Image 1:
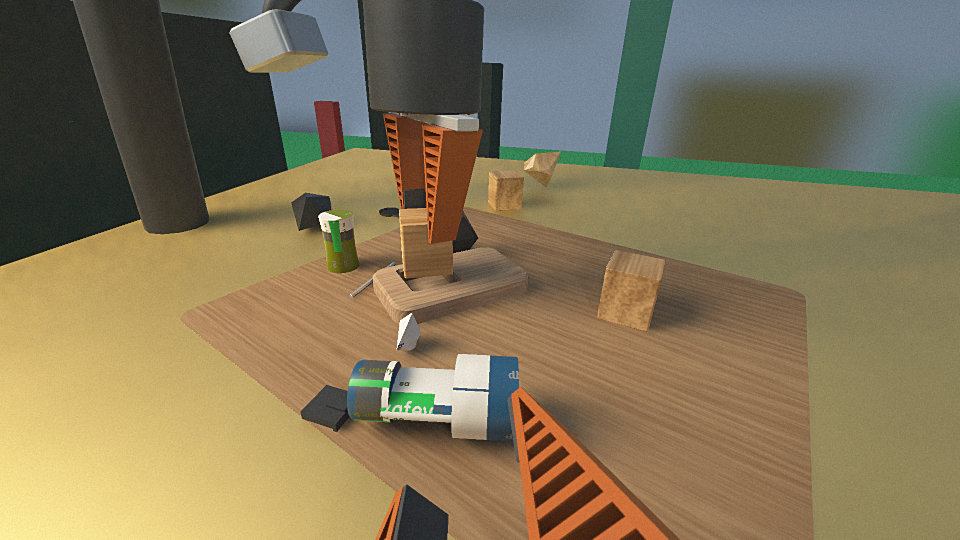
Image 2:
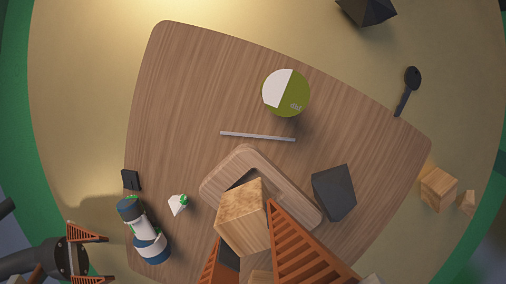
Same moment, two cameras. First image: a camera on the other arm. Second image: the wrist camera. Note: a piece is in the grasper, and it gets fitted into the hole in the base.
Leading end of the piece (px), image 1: (426, 266)
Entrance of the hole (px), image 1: (428, 274)
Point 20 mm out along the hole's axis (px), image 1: (427, 249)
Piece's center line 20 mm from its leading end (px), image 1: (425, 240)
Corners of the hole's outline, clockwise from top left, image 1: (398, 270), (439, 261), (459, 279), (415, 290)
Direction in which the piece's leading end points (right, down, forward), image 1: [-0.02, 0.89, 0.46]
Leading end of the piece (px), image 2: (250, 201)
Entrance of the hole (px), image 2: (254, 195)
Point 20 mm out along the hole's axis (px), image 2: (254, 210)
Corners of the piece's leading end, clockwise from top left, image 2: (221, 193), (260, 176), (279, 208), (242, 222)
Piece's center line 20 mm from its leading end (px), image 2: (250, 218)
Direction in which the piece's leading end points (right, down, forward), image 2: [0.01, -0.30, 0.95]
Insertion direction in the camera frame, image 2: [0.01, -0.30, 0.95]
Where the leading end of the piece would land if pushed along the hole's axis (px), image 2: (251, 195)
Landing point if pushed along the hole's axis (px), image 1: (427, 276)
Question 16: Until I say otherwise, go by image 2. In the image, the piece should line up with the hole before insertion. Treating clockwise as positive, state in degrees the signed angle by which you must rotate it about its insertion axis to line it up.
-17°
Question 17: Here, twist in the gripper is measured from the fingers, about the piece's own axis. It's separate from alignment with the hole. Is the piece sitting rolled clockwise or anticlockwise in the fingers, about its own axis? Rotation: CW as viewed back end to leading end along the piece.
Clockwise
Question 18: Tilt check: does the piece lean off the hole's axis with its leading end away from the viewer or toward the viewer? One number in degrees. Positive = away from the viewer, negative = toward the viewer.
0
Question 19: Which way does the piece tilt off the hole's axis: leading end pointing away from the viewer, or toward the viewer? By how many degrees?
0°
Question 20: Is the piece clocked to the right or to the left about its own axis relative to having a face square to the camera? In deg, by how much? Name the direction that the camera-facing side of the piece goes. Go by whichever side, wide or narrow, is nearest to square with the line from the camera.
29° left
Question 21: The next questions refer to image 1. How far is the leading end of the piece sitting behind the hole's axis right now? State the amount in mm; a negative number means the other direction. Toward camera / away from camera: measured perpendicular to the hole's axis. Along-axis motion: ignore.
-2.4
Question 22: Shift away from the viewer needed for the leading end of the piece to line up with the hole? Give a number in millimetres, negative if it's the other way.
2.4
